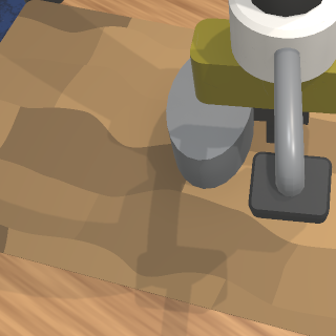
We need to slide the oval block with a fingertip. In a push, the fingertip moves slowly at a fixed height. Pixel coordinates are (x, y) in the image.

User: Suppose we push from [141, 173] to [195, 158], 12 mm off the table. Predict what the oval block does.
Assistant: It slides, and turns counterclockwise by about 25° (seen from above).
